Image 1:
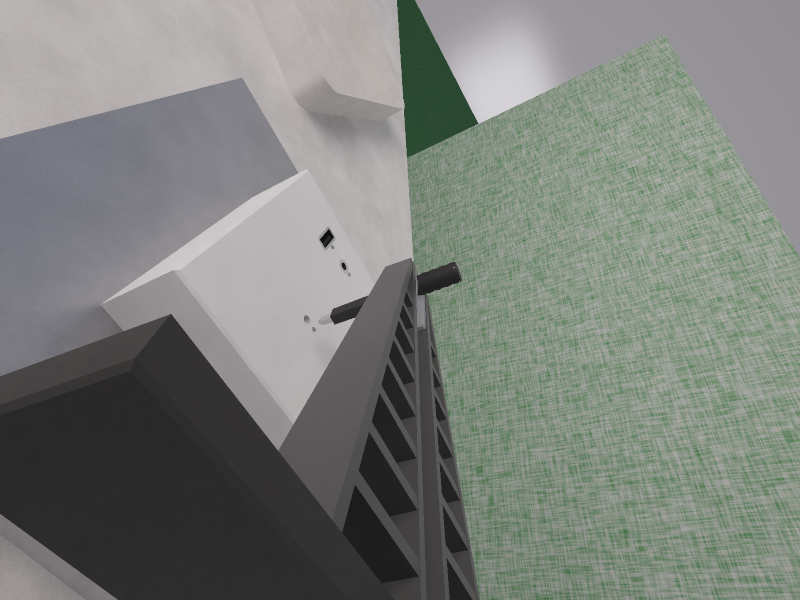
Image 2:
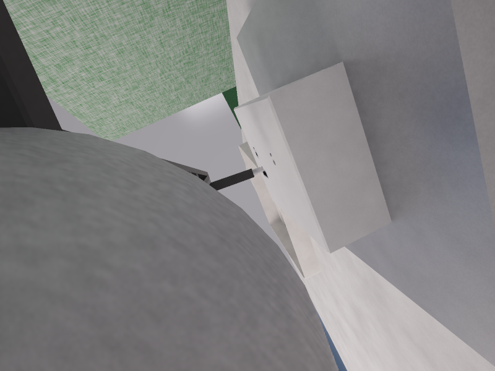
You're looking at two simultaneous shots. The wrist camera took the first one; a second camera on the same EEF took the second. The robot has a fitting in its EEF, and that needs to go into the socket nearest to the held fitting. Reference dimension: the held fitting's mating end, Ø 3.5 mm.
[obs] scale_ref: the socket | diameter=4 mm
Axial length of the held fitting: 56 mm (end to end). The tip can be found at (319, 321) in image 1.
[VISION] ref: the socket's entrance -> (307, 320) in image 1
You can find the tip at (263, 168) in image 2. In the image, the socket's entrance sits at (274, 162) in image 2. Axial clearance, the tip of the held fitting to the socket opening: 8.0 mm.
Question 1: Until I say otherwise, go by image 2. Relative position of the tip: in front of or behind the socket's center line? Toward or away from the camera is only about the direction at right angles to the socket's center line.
in front

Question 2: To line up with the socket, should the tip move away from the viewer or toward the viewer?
away

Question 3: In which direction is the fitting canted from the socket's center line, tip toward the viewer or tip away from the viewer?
toward

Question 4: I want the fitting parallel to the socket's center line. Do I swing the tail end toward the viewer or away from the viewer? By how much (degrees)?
9.1° toward

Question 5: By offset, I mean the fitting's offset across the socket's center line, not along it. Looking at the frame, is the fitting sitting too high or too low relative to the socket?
Too low

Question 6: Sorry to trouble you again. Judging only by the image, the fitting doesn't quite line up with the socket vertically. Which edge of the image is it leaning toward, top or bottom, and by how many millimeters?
Bottom, 1 mm
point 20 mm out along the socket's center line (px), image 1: (348, 305)
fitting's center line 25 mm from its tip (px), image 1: (378, 300)
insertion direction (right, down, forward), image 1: [-0.86, 0.29, 0.41]
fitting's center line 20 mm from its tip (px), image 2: (229, 180)
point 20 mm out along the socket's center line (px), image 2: (242, 177)
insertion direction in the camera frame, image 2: [0.90, -0.43, 0.08]
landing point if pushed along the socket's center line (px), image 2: (276, 162)
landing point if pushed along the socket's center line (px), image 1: (302, 327)
